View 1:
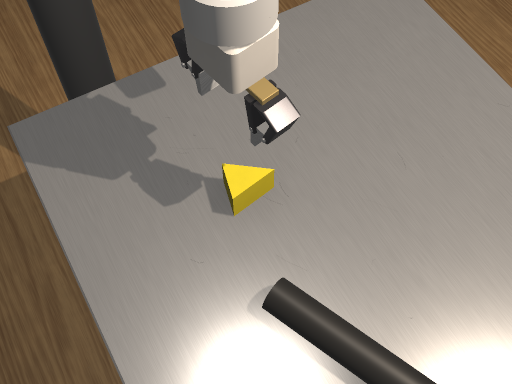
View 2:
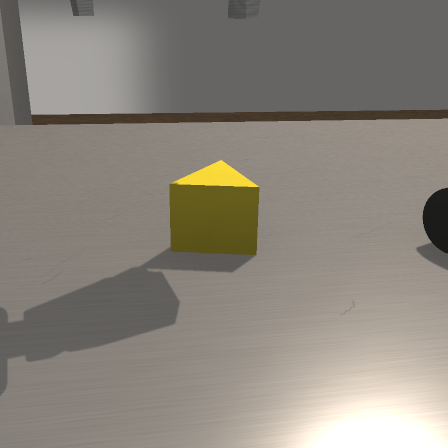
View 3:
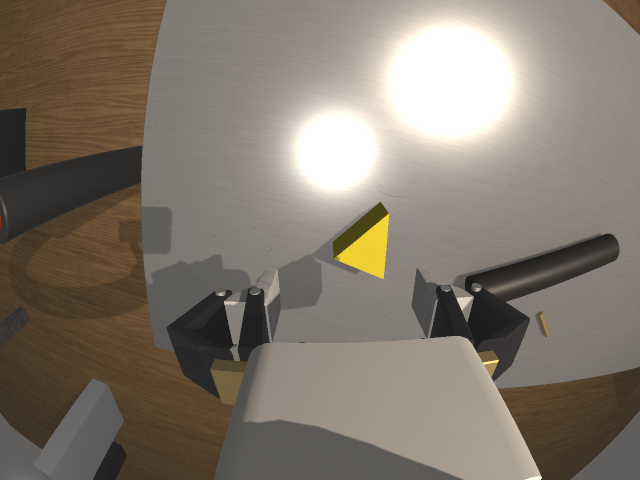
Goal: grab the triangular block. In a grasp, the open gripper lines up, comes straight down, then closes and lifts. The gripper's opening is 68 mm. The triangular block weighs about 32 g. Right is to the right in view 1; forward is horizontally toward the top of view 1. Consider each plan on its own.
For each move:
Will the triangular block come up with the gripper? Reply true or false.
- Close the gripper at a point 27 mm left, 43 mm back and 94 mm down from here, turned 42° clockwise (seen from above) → false
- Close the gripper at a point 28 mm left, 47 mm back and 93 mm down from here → false
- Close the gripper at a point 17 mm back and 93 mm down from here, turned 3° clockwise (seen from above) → true
